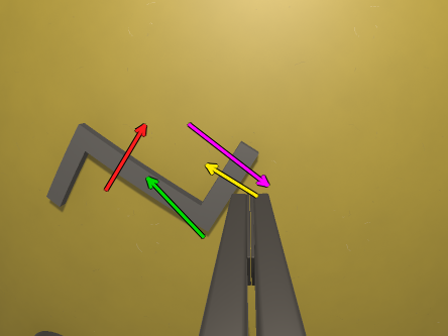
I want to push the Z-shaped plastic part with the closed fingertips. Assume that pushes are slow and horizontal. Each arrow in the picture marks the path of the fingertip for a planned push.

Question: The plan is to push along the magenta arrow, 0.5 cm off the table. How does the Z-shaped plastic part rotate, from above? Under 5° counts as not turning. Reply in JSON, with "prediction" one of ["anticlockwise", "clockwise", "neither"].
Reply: {"prediction": "clockwise"}
